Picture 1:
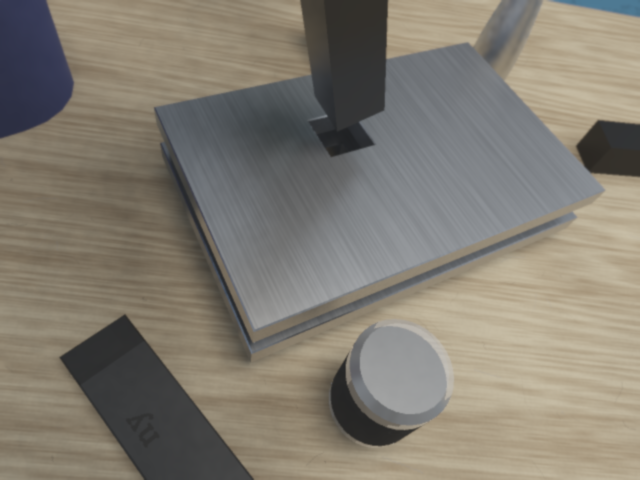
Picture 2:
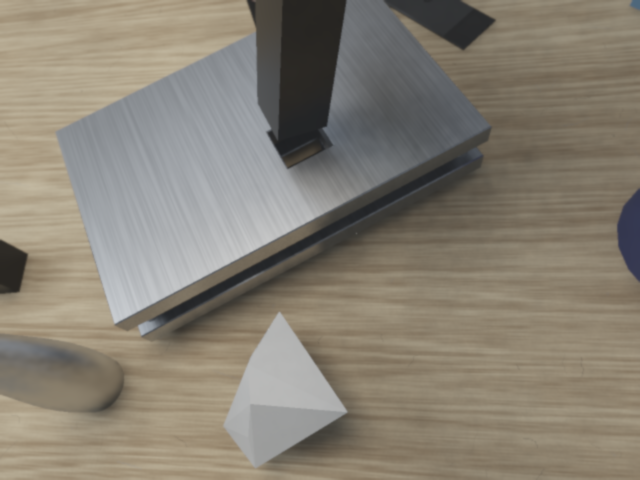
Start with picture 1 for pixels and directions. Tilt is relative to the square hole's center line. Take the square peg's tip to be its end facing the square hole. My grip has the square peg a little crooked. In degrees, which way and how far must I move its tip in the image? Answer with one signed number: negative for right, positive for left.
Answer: 13°

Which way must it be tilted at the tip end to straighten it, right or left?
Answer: left

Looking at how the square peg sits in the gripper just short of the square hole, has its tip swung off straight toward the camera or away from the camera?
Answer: Its tip has swung 9° away from the camera.

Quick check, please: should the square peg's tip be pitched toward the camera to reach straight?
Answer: Yes

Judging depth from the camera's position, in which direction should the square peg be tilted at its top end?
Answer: Away from the camera's position
